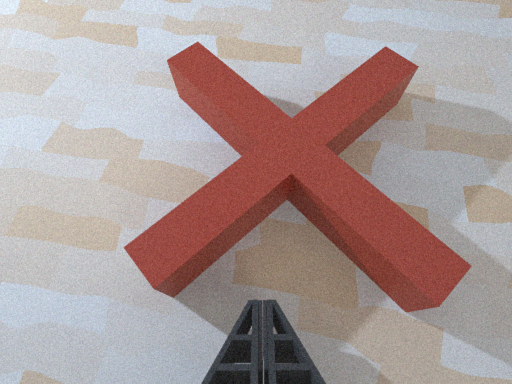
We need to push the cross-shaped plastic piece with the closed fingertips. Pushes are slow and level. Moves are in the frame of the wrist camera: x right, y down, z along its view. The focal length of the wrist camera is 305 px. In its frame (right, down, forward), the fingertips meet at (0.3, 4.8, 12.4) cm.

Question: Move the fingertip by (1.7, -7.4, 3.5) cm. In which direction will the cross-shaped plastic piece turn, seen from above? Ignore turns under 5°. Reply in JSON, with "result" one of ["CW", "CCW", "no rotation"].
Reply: {"result": "no rotation"}

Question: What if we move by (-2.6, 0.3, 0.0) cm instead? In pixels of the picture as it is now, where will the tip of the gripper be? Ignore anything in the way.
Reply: (198, 318)
